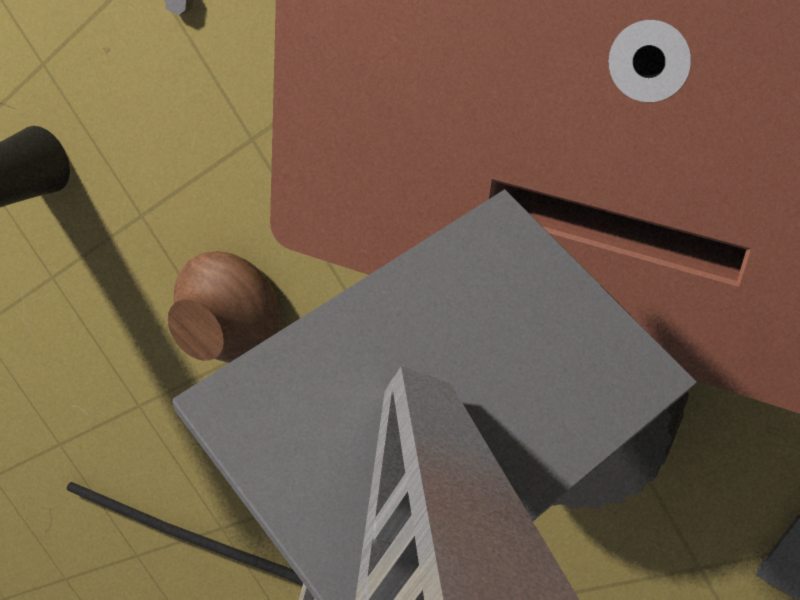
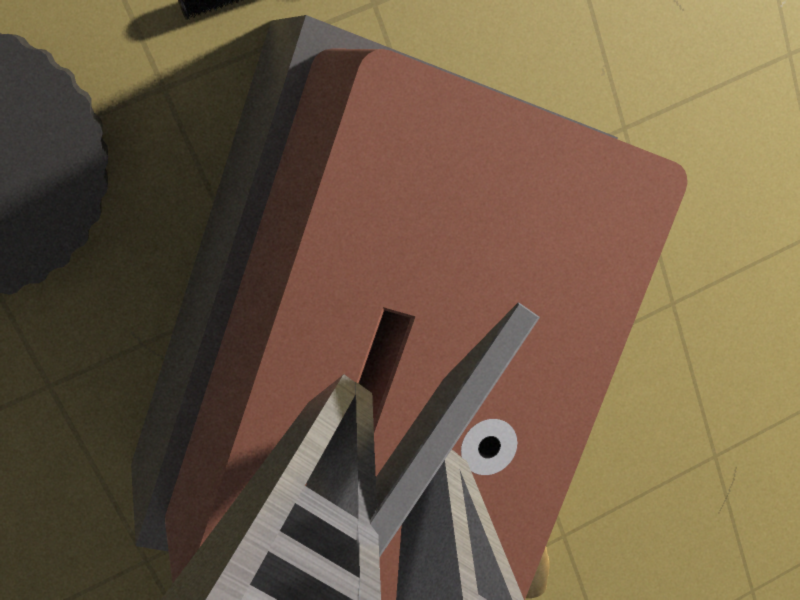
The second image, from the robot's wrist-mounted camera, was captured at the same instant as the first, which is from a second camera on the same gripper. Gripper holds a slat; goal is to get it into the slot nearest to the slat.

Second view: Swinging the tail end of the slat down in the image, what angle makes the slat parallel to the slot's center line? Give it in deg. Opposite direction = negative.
29

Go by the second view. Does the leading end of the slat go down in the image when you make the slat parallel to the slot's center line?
No

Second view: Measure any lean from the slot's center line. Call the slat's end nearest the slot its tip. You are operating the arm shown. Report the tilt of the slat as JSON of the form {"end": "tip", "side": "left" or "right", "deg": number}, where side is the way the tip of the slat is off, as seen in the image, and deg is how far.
{"end": "tip", "side": "right", "deg": 9}

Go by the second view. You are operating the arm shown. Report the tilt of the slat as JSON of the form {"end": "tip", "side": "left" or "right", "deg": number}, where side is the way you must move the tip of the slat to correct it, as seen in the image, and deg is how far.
{"end": "tip", "side": "left", "deg": 9}

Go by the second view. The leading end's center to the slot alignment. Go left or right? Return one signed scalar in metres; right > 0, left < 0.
0.001

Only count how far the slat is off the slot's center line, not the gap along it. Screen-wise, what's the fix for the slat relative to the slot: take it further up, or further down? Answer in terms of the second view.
Take it further up on the screen.

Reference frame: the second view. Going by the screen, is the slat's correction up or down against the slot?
The correction is up on the screen.

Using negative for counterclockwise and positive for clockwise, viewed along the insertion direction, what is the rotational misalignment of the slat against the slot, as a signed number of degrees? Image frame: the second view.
+20°
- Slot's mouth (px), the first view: (610, 230)
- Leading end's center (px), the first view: (594, 285)
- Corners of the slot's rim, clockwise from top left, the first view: (494, 183), (746, 250), (736, 282), (489, 213)
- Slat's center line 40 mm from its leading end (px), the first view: (330, 477)
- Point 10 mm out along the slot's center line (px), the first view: (590, 258)
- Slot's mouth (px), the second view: (362, 416)
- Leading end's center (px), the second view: (387, 476)
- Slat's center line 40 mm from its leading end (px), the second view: (423, 455)
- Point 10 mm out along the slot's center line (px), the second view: (379, 441)
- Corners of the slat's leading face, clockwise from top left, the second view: (443, 378), (457, 388), (327, 581), (311, 570)
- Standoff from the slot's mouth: 0.017 m
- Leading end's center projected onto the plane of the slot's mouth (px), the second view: (357, 431)
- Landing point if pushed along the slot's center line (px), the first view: (629, 235)
